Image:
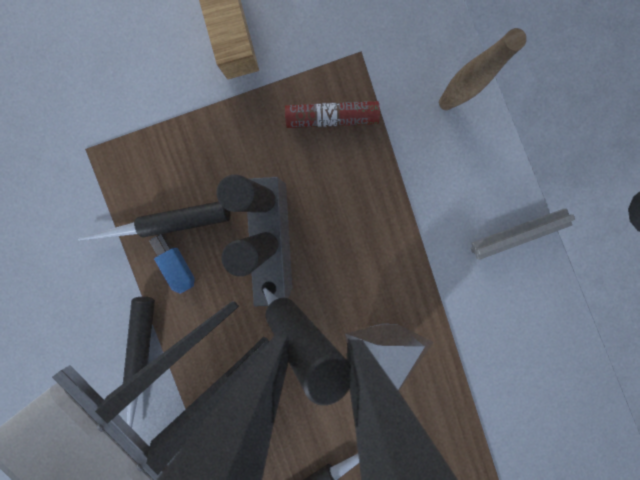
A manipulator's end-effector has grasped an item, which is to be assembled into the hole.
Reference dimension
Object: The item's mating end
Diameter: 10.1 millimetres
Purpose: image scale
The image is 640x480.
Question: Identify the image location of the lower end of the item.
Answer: (264, 289)
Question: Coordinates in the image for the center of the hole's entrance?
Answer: (268, 288)
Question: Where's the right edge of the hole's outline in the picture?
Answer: (276, 288)
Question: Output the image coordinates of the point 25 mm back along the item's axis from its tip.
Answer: (271, 299)
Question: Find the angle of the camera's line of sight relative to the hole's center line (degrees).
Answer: 16
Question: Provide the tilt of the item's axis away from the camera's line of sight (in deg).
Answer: 17
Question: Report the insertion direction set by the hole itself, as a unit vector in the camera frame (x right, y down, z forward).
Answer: [0.00, -0.07, 1.00]
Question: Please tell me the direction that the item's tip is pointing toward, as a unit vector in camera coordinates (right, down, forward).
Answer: [-0.33, -0.10, 0.94]
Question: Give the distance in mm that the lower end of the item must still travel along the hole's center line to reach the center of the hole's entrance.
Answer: Can't tell exactly at this size: about 0 to 19 mm. A closer look would help.
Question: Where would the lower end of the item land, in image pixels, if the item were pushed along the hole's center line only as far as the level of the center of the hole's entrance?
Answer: (266, 287)
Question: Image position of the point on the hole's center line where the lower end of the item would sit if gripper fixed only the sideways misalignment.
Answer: (267, 290)
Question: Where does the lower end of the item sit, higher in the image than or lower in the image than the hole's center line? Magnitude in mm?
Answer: 0.7 mm higher
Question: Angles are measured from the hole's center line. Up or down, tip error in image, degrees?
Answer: Up 2°
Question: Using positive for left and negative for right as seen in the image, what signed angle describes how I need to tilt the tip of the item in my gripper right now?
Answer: -20°
